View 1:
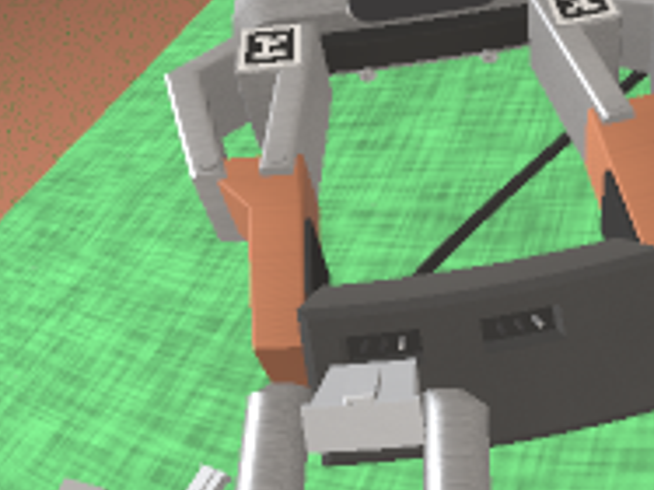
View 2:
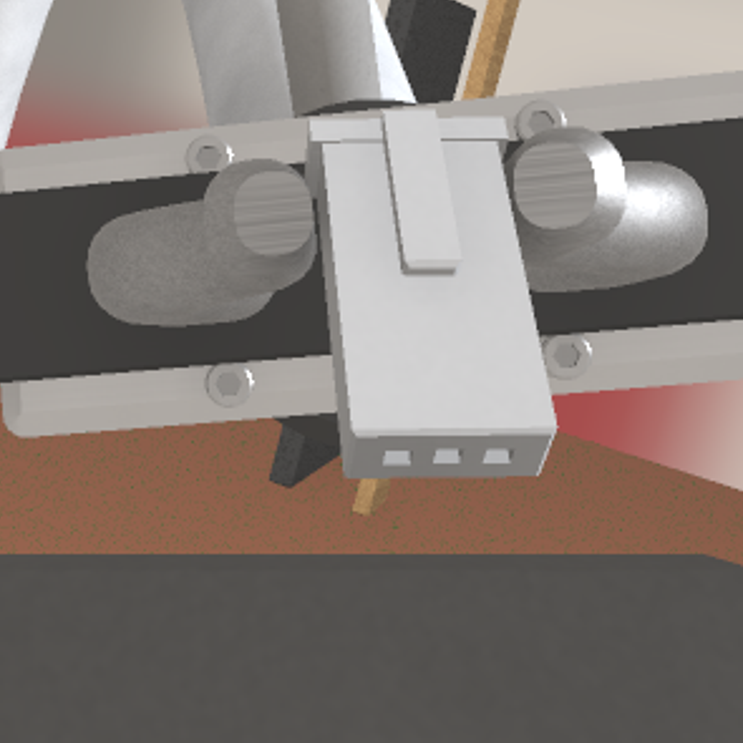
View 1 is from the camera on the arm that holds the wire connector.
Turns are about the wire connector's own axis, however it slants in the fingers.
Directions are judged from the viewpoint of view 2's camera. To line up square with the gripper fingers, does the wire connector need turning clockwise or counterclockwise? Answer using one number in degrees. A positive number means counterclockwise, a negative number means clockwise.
7
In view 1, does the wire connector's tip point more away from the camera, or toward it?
Away
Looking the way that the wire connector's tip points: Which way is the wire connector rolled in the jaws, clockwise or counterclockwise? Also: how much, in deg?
7 degrees counterclockwise
